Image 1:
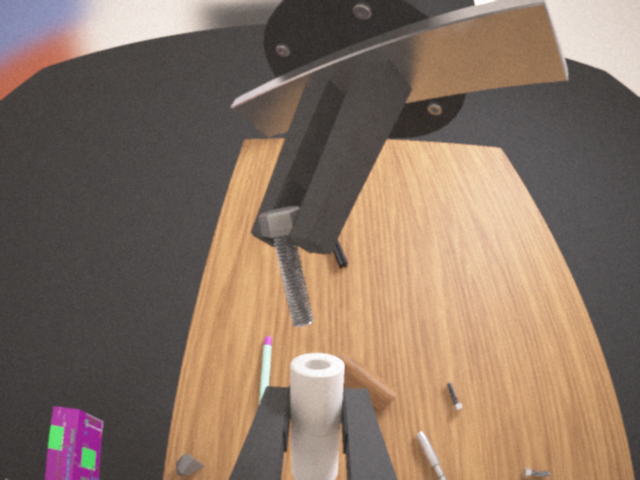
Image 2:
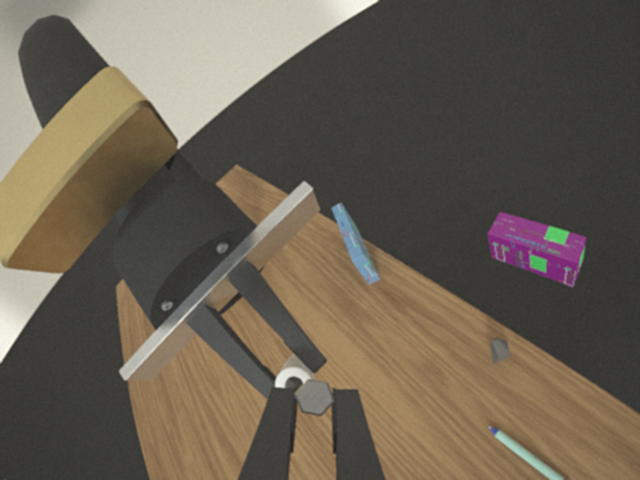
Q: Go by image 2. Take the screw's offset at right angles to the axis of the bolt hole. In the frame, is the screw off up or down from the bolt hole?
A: down

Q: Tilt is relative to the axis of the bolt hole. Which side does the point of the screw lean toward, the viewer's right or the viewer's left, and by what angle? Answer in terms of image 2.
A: The viewer's left, 3°

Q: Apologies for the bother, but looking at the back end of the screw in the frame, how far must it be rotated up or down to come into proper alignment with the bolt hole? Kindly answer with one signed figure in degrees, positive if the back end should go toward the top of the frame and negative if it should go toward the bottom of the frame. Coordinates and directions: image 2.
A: -13°

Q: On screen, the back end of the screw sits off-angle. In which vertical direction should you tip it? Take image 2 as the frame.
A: Down

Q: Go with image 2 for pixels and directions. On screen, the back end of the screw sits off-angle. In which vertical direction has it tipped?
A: Up

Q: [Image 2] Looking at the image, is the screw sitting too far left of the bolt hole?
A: No
